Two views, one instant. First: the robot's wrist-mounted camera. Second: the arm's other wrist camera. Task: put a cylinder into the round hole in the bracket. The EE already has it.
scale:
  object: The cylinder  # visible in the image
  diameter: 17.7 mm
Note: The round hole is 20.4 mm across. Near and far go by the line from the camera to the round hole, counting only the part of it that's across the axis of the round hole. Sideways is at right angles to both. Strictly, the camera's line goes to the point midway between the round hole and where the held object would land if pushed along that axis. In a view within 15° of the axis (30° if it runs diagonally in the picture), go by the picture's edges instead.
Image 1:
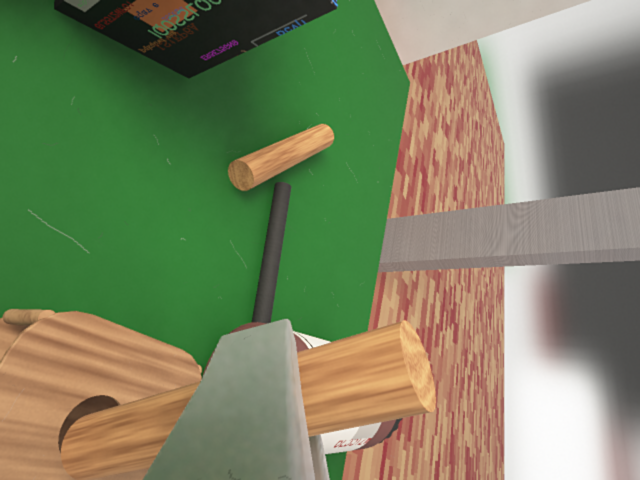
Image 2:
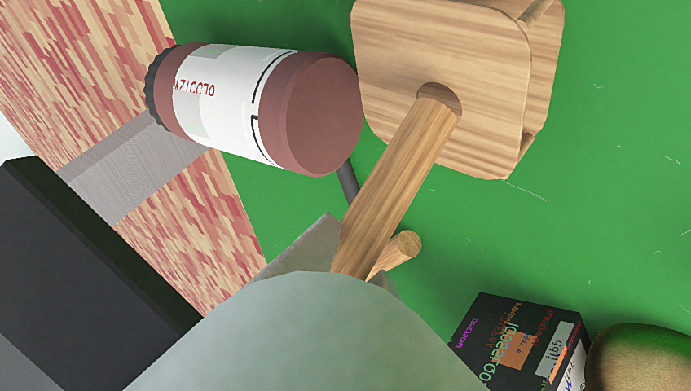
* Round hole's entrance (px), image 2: (438, 104)

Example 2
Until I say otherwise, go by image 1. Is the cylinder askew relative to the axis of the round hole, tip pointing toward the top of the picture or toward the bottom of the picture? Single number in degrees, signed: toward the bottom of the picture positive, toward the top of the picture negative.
+18

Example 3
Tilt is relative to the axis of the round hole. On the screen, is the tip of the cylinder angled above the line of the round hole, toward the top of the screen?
No
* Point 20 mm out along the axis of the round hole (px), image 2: (411, 134)

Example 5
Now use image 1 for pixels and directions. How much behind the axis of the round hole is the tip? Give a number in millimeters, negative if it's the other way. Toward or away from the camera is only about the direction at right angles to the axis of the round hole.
-3

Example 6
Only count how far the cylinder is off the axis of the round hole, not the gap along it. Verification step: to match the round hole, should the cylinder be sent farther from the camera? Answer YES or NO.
YES
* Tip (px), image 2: (435, 113)
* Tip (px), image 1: (91, 445)
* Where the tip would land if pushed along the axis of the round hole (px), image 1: (76, 440)
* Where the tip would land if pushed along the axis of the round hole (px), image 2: (447, 99)
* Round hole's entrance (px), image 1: (93, 429)

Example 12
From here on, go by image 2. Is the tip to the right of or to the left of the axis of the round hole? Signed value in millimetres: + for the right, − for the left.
+1
